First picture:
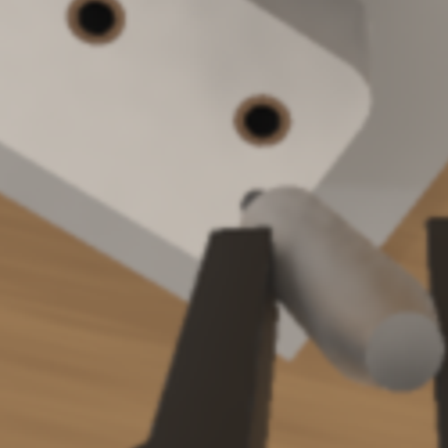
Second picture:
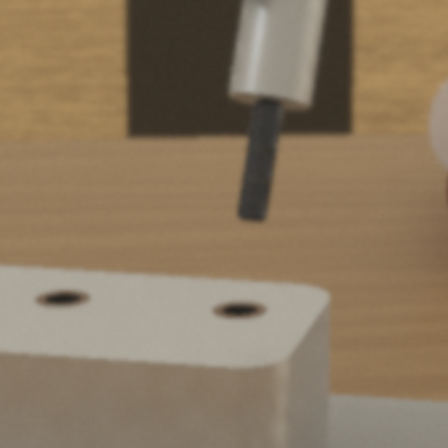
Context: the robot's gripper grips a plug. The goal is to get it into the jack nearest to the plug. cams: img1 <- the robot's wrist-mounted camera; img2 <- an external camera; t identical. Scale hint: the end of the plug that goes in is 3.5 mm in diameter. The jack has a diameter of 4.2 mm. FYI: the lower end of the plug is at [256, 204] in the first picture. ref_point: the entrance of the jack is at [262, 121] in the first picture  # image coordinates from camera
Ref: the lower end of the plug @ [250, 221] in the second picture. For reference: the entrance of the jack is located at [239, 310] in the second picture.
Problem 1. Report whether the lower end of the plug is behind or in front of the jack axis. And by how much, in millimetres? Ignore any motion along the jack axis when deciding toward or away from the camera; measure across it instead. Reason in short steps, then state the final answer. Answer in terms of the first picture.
The first picture: tip at [256, 204], jack at [262, 121]
The second picture: tip at [250, 221], jack at [239, 310]
Let g be the gap along the axis, d the offset away from the first picture's camera, and s the offset to the right in the first picture
s ≈ 0.5 mm
In the first picture it looks 8.6 mm out along the axis: 0.44 g + 0.9 d = 8.6
In the second picture it looks 10.0 mm out along the axis: 0.95 g - 0.31 d + 0.07 s = 10.0
Solving: g = 11.7 mm, d = 3.8 mm
Answer: 3.8 mm behind

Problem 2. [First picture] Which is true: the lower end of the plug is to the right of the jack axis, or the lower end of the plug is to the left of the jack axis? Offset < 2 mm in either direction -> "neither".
neither

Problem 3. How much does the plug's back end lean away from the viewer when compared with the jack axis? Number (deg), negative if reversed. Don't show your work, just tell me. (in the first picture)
-19

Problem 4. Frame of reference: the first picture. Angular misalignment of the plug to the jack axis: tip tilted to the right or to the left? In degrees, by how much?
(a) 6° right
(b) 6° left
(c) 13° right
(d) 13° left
d
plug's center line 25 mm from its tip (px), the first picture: [311, 259]
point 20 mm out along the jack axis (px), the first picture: [250, 210]
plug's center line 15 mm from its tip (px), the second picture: [270, 92]
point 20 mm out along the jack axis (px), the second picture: [239, 143]
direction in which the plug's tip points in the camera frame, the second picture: [-0.12, 0.98, -0.18]
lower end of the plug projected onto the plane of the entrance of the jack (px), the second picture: [250, 320]
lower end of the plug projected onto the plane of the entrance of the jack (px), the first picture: [262, 152]

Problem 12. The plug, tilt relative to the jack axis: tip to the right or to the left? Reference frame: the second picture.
left

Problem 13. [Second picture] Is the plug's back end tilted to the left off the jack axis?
no
